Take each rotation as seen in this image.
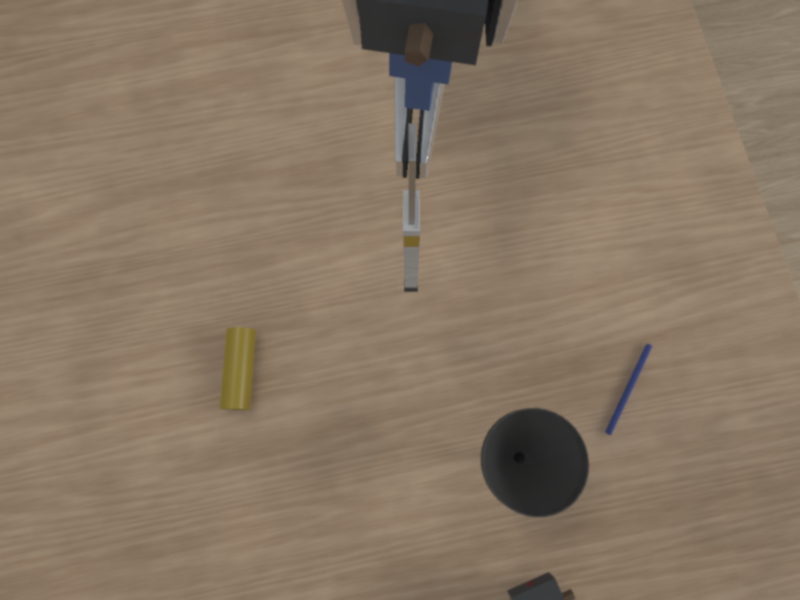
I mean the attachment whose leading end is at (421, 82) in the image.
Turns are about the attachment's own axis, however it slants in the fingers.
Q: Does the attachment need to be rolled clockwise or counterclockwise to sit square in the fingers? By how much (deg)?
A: Counterclockwise, 9.3°
